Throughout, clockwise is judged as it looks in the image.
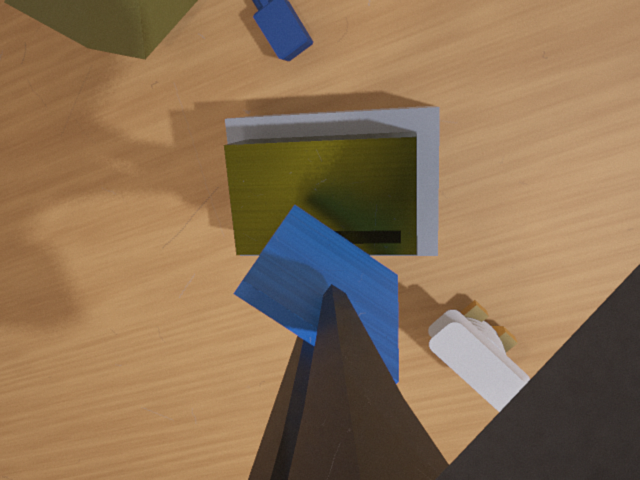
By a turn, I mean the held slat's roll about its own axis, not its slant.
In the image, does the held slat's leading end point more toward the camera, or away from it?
Away
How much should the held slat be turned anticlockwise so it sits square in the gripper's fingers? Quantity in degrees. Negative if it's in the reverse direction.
0
